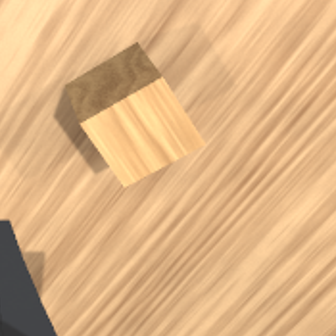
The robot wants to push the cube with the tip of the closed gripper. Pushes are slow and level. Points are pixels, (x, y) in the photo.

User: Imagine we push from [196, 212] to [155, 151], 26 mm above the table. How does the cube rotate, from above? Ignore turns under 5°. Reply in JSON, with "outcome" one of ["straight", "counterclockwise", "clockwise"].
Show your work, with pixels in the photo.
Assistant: In the photo, it goes mostly up.
The center of mass is at [131, 113]. Projected to the push's height, it's at [138, 127].
The push's line passes through the center of mass.
Pushing up, through the center of mass, slides it with almost no turn.
Answer: {"outcome": "straight"}
